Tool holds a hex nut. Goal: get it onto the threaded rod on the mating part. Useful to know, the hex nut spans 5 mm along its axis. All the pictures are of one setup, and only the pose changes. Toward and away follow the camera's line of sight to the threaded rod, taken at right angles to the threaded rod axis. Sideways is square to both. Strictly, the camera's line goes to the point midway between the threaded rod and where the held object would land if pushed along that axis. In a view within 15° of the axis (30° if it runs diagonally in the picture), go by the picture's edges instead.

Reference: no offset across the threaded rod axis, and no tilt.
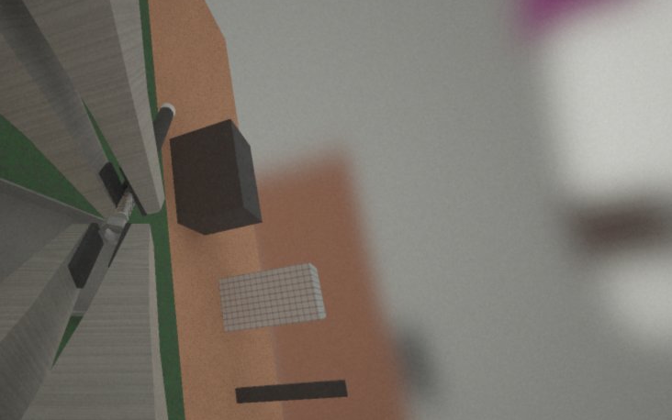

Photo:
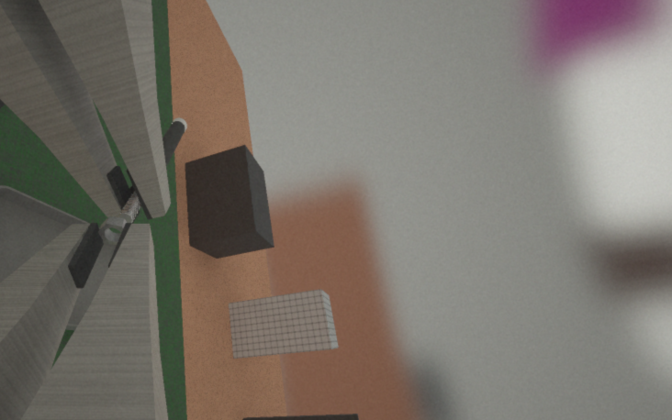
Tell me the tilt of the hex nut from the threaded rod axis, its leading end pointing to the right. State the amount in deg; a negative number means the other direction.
-4.4
